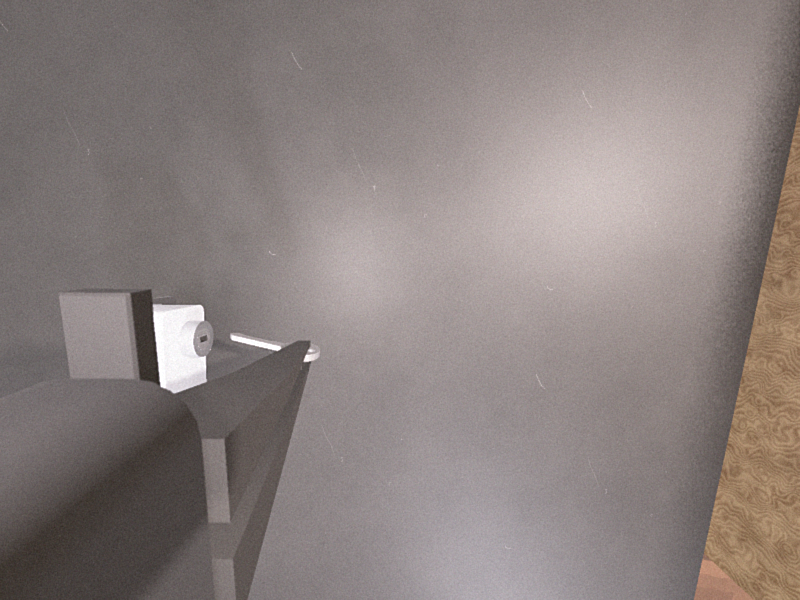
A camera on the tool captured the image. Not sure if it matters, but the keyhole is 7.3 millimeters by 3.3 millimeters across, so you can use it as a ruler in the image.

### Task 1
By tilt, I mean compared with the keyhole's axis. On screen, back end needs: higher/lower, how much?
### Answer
Higher, 11°
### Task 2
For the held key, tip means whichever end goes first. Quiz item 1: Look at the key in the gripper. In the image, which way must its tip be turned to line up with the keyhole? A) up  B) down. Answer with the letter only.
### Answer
B
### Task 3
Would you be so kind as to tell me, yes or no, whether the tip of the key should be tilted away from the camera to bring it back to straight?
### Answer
No
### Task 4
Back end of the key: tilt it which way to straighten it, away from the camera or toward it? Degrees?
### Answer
Away from the camera, 10°
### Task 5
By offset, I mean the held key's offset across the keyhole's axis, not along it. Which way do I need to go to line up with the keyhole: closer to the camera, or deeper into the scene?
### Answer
Closer to the camera.
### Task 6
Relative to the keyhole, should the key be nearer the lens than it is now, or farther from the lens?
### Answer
Nearer
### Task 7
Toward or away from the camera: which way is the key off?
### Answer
Away from the camera
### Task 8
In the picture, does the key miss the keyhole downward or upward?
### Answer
It misses upward in the picture.
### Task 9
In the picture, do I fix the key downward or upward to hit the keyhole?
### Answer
Fix it downward in the picture.
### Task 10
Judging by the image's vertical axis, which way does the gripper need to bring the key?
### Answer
Down
